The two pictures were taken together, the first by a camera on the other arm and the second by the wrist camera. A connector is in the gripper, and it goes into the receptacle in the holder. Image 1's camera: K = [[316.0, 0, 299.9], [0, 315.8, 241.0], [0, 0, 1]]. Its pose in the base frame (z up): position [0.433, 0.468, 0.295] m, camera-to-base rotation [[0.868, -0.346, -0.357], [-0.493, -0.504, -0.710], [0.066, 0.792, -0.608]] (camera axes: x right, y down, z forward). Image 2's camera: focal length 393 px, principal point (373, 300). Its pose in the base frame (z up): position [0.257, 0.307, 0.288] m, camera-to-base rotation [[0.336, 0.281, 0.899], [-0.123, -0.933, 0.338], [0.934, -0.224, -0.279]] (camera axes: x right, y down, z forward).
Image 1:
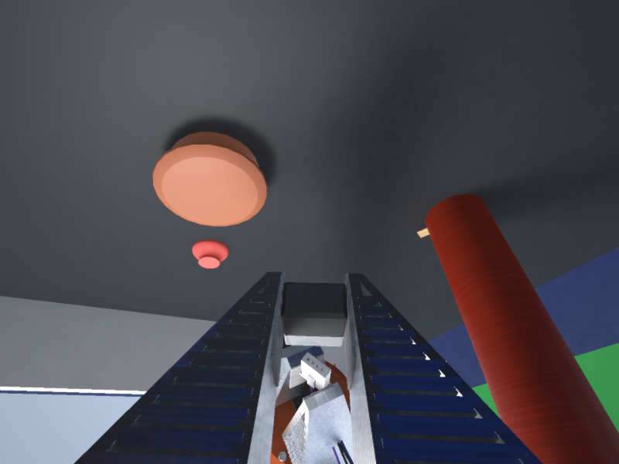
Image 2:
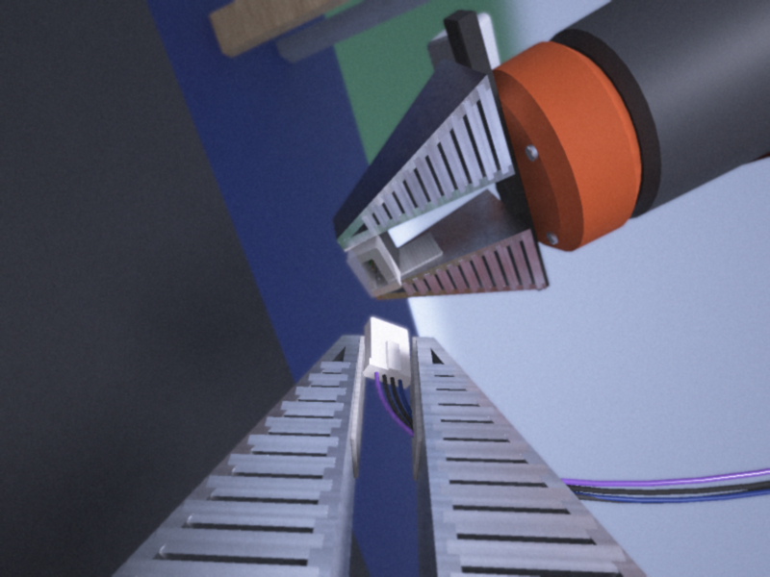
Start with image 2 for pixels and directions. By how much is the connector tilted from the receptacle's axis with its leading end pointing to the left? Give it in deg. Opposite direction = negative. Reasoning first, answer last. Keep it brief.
Leading end at (385, 328)
10 mm back along its center line: (387, 352)
If it were straight, that would be at (385, 352)
The difference has a component of 1.2 px to the right
At about 3.38 px/mm, that's 1.2 / 3.38 = 0.4 mm
Its back end leans asin(0.4 / 10) = 2° that way, so its leading end points to the left
=> 2

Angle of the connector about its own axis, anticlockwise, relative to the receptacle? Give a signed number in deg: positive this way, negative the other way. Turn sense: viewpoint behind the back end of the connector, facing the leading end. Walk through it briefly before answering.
Across its leading end, its midline runs from (367, 321) to (403, 334)
Matched to the receptacle, that would run from (376, 314) to (394, 340)
So it's rolled about 35° anticlockwise
=> 35

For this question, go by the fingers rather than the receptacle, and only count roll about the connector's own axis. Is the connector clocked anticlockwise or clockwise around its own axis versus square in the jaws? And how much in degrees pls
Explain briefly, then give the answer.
Across its leading end, its midline runs from (367, 321) to (403, 334)
Square in the fingers, that would run from (365, 328) to (406, 327)
So it's rolled about 28° clockwise
=> 28° clockwise

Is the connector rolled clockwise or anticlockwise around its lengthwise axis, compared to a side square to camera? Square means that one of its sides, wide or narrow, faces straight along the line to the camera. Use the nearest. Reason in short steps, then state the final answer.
Across its leading end, its midline runs from (367, 321) to (403, 334)
Square to the camera, that would run from (365, 329) to (406, 327)
So it's rolled about 31° clockwise
=> Clockwise

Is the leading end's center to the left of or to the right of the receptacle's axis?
Right

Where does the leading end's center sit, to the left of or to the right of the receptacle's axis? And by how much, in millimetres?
4.2 mm right
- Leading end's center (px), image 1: (315, 364)
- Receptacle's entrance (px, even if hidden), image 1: (313, 329)
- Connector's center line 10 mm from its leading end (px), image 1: (315, 372)
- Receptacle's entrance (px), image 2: (374, 274)
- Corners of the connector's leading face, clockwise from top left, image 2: (371, 316), (407, 329), (399, 339), (363, 326)
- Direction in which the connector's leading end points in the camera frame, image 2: [-0.01, -0.67, 0.75]
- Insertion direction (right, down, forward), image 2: [0.02, -0.68, 0.73]
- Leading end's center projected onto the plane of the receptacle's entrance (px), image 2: (385, 272)
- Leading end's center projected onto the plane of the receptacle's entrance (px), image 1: (316, 339)
